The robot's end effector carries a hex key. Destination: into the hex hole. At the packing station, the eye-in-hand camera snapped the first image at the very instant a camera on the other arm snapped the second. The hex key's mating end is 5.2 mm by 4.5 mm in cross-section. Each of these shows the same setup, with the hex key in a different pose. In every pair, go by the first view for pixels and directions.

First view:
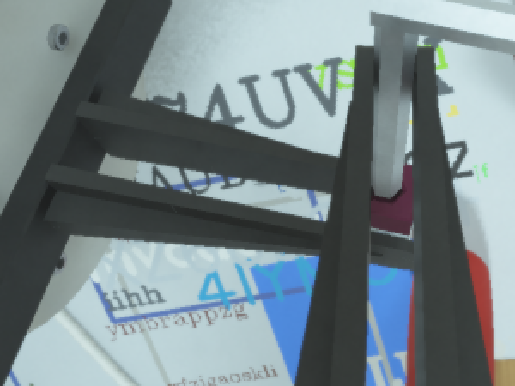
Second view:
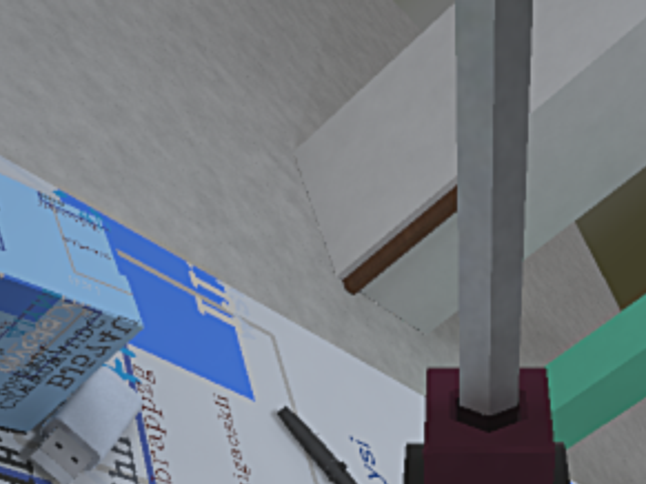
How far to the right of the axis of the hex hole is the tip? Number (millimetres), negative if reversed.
0.0
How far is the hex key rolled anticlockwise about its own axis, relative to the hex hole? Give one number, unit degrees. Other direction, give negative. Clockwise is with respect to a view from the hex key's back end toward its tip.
0
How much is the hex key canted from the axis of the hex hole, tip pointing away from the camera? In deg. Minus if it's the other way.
0
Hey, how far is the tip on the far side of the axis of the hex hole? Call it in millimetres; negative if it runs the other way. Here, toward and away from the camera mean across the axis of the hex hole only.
0.0
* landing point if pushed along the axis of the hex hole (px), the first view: (385, 186)

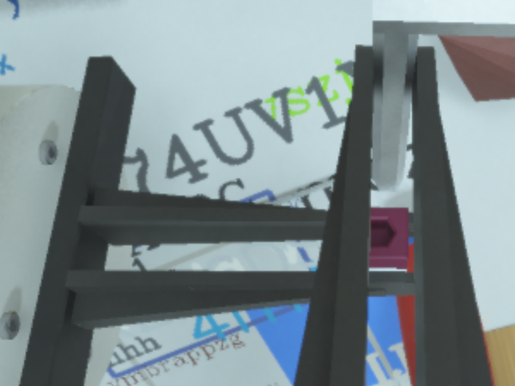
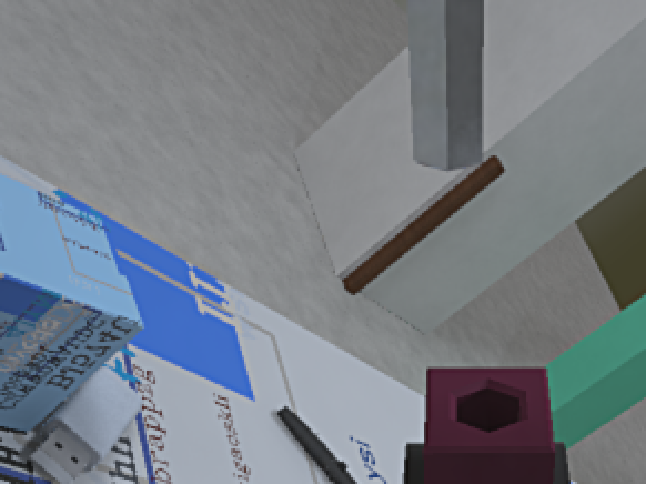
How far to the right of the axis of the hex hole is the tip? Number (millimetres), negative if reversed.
1.1
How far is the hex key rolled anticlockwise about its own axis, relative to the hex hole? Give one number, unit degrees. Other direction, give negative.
0
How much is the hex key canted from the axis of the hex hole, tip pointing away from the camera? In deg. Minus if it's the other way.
0
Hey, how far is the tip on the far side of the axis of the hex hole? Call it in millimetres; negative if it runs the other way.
3.0
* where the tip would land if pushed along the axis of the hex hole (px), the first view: (385, 217)

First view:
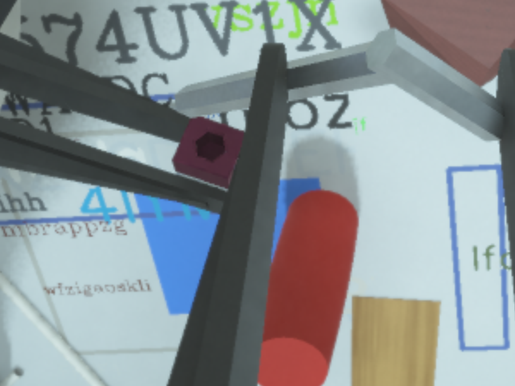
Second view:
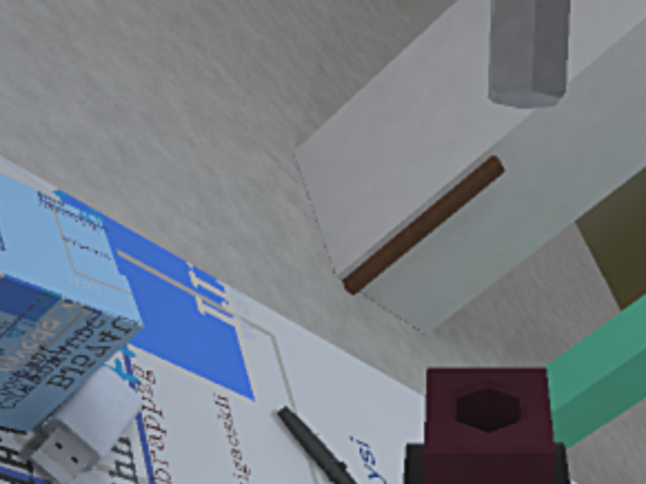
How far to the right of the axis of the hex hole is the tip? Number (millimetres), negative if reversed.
-2.4
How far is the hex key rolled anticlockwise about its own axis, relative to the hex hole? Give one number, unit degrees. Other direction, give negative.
4
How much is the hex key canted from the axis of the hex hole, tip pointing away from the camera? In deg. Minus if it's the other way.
22
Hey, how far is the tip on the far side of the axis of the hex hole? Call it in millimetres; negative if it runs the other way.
-0.9
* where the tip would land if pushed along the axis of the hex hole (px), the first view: (198, 151)

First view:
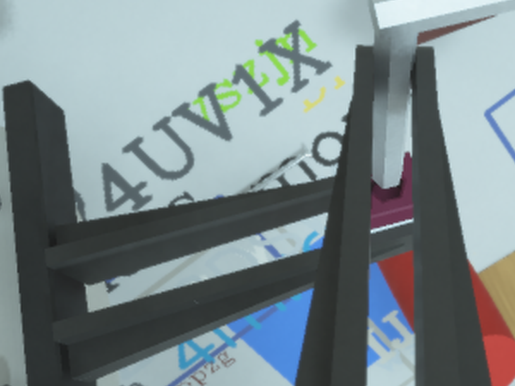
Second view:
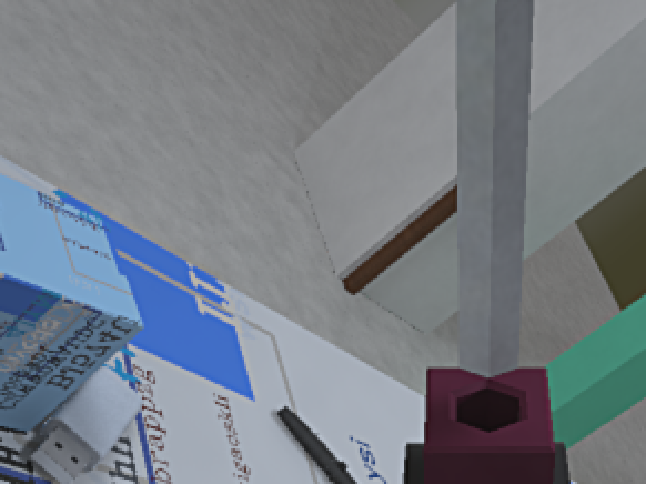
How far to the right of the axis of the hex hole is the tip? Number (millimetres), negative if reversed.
0.0
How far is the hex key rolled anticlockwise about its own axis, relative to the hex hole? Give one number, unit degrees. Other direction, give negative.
0
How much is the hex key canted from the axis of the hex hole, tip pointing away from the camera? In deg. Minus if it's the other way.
0
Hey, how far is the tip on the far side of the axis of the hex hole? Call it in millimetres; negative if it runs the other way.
0.1
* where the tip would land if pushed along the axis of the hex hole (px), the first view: (386, 183)
